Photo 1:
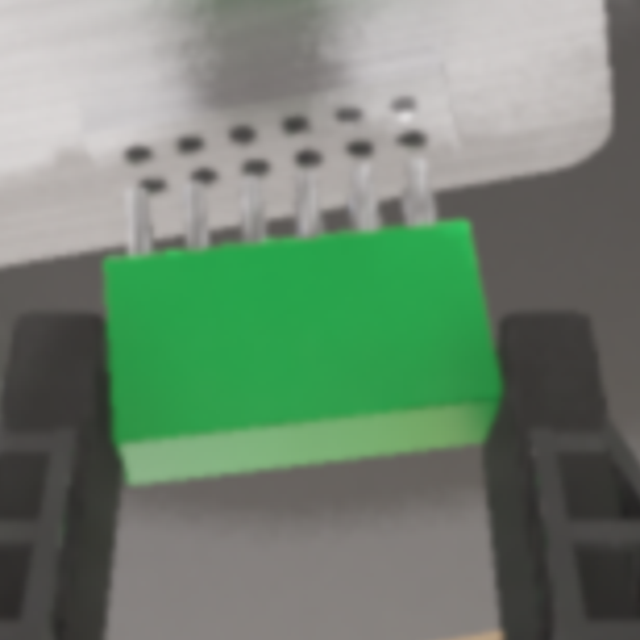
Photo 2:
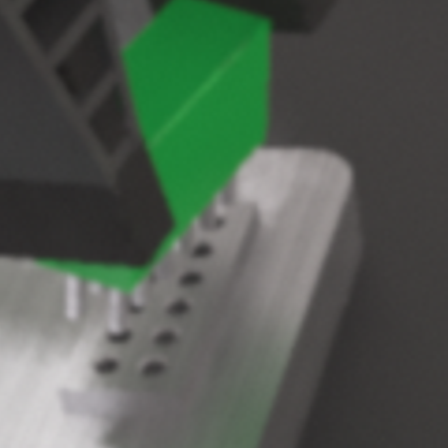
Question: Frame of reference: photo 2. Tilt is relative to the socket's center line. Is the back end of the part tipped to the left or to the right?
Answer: right
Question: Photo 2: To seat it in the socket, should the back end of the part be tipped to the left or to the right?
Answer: left
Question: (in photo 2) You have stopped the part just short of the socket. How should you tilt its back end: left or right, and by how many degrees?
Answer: Left, 9.5°
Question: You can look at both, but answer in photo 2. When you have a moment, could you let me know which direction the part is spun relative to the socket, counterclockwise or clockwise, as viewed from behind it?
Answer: Clockwise
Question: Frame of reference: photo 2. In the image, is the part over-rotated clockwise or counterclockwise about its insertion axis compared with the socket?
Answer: clockwise
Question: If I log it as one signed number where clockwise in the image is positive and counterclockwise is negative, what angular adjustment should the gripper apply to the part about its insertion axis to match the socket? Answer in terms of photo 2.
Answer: -12.3°
